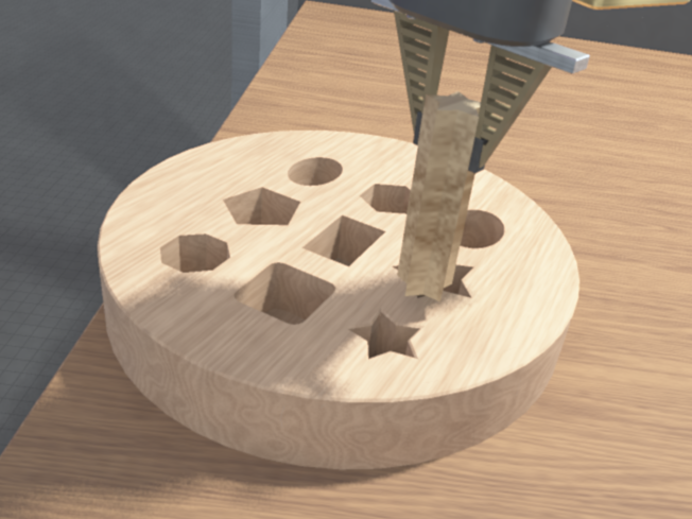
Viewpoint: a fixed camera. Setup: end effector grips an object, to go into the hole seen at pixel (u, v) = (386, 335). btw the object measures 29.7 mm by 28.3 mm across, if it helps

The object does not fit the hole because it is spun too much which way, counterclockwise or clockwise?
clockwise
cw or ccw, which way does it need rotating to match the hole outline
ccw
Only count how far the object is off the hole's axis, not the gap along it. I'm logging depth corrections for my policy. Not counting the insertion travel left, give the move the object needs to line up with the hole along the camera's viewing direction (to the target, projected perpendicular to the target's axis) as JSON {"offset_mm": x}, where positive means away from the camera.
{"offset_mm": -32.6}
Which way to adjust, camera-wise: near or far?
Near.
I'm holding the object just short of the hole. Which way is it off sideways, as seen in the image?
Right.
